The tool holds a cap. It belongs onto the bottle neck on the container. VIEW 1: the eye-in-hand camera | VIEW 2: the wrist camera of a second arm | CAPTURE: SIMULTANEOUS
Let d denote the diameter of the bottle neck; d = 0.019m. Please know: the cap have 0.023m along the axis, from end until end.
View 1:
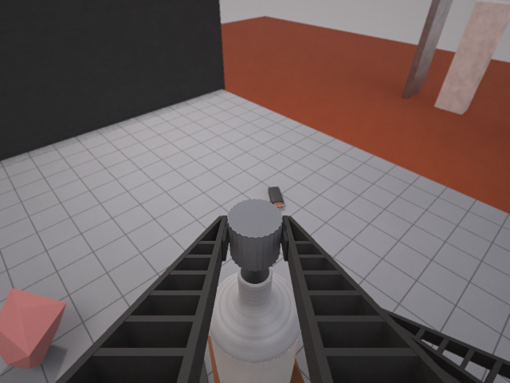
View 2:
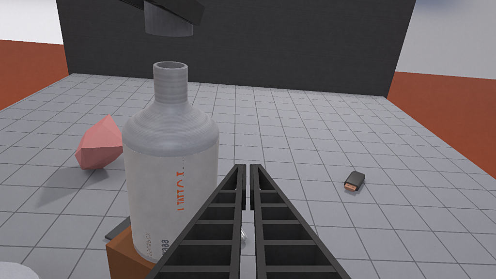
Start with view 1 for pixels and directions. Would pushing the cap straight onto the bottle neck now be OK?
Yes. It's lined up and straight, so slide it straight on.

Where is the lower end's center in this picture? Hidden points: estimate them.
(255, 250)

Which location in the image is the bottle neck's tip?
(255, 271)

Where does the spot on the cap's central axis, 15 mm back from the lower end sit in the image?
(254, 229)

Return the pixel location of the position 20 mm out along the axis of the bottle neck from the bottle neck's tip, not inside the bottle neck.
(255, 246)

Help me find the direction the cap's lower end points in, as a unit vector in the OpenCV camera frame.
[0.00, 0.77, 0.64]

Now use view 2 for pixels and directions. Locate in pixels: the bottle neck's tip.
(170, 65)

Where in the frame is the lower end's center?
(169, 33)

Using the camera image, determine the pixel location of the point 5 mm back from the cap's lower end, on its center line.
(169, 23)

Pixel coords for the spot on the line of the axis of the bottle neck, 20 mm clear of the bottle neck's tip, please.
(169, 27)

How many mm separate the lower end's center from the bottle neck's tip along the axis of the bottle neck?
17 mm

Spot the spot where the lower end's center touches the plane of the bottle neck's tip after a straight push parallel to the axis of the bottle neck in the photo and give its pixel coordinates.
(170, 65)

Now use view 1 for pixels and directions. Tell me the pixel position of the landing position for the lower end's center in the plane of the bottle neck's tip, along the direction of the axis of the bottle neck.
(255, 271)
